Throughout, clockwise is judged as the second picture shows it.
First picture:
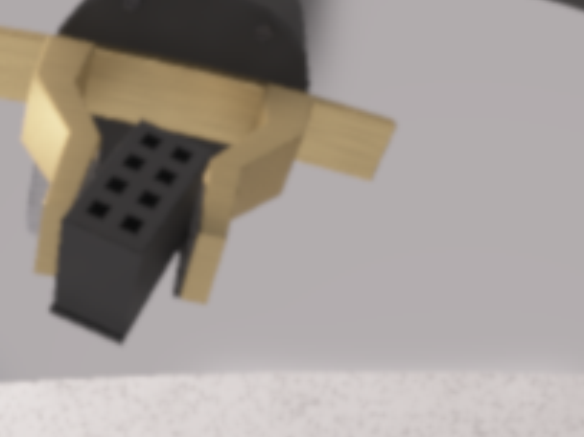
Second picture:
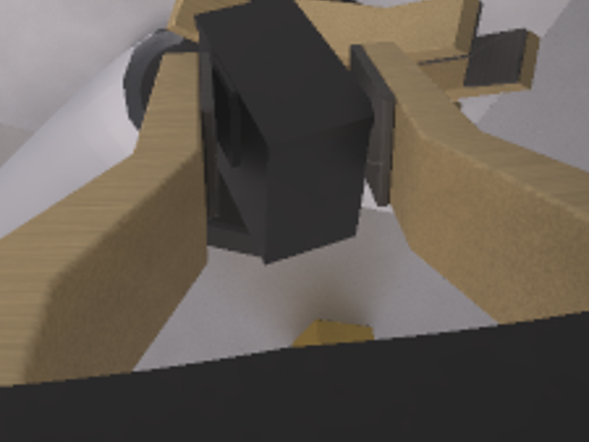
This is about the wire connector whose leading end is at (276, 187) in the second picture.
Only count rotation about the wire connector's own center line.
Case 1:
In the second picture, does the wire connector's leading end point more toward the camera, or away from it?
away
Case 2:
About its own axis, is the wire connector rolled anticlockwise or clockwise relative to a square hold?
anticlockwise
